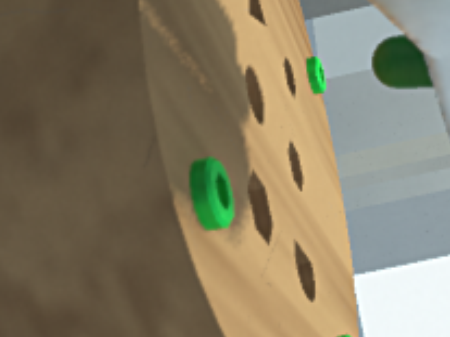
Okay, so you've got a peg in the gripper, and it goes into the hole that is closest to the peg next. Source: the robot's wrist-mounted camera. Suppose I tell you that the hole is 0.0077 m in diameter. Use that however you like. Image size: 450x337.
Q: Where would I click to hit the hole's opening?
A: (256, 94)
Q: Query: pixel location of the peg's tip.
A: (372, 63)
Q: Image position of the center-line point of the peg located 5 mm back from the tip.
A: (410, 61)
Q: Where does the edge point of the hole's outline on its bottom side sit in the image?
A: (262, 123)
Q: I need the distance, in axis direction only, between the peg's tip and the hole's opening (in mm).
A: 15.7 mm
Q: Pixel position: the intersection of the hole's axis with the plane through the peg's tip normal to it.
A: (372, 68)
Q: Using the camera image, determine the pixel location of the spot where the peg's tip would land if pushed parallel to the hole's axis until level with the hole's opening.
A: (256, 88)
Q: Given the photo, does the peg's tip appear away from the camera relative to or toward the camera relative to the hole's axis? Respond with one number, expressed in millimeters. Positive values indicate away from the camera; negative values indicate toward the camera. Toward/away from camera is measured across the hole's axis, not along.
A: 1.2
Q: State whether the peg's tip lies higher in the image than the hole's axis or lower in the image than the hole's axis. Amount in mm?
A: higher, 0.7 mm
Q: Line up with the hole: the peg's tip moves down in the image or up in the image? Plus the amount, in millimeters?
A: down, 0.7 mm
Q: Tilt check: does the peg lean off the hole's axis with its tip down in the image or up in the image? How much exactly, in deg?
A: up, 10 deg
